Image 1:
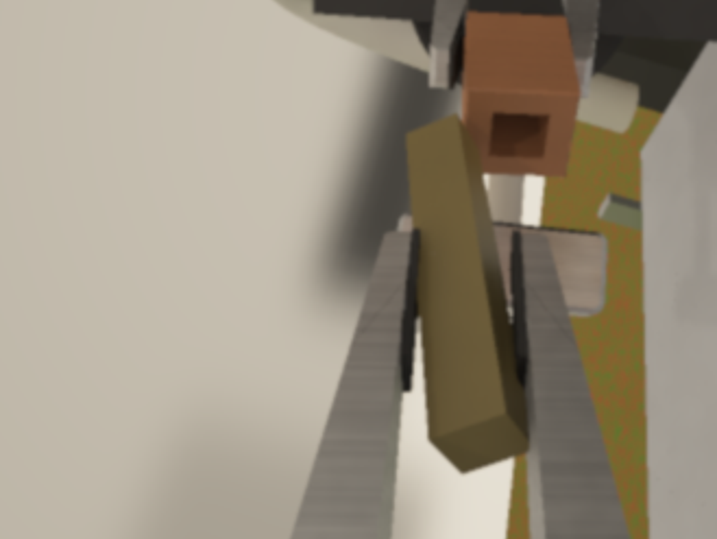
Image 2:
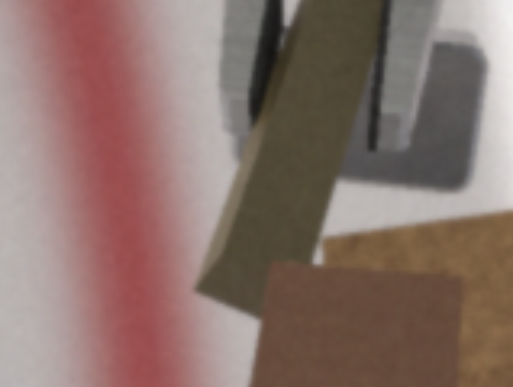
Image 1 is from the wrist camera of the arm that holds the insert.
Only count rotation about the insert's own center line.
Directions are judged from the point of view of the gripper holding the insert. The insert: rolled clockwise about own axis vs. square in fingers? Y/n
no
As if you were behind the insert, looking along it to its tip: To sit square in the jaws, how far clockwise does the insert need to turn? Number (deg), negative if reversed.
24
